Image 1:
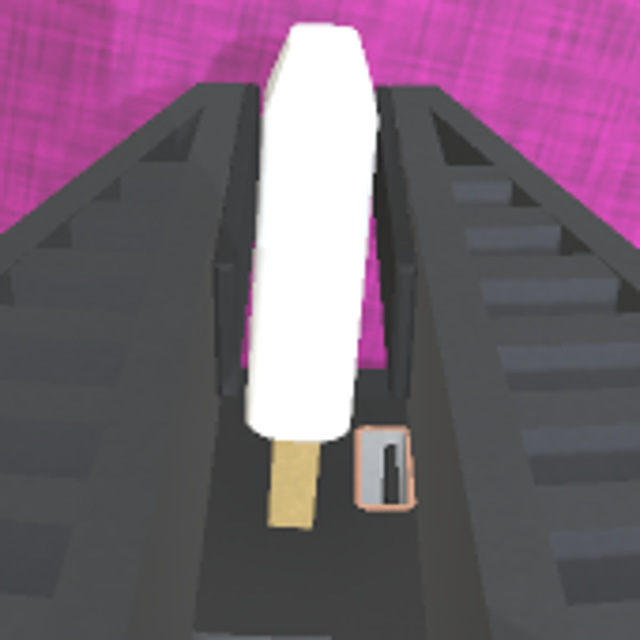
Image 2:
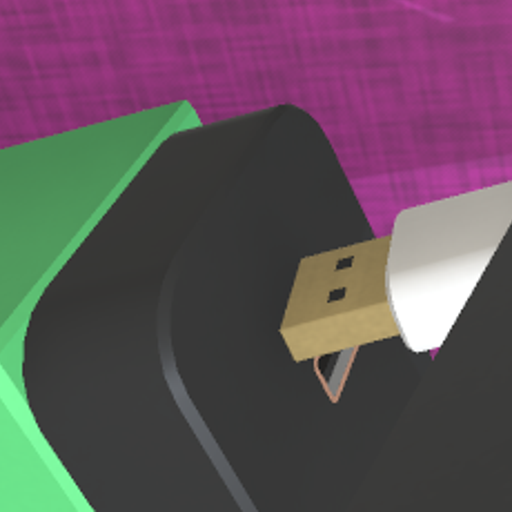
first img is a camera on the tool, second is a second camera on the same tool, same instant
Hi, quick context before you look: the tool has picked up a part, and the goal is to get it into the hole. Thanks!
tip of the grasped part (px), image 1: x=291, y=494
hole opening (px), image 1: x=384, y=466
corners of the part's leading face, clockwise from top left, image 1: x=272, y=462, x=313, y=464, x=312, y=530, x=267, y=527
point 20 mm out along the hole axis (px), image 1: x=392, y=321
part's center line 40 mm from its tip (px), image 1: x=317, y=141
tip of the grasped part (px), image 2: x=297, y=308
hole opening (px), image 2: x=341, y=342
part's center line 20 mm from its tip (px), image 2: x=477, y=260
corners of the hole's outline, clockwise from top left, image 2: x=347, y=289, x=364, y=322, x=334, y=398, x=315, y=364
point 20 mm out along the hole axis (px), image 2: x=503, y=305
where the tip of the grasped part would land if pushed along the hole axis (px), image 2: x=288, y=310
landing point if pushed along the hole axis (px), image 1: x=291, y=501
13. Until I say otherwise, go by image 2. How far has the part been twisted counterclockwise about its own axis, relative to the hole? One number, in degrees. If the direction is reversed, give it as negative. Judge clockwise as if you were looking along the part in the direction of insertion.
1
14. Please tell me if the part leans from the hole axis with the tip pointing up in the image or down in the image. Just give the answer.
down
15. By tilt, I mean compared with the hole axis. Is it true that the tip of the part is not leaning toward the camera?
No
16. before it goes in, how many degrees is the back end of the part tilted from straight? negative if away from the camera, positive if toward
-8°
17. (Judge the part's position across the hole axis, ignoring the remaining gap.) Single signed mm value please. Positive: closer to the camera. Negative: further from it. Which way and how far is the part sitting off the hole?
10.6
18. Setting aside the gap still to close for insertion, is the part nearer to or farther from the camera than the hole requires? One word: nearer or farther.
nearer
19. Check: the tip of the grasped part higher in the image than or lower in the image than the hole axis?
higher
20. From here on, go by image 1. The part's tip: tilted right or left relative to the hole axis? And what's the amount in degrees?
left, 3 deg
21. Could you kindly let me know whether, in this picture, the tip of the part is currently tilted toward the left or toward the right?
The tip is tilted toward the left.
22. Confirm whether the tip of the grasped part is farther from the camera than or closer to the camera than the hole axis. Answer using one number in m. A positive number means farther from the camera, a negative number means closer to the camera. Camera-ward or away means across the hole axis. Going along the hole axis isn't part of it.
-0.0061
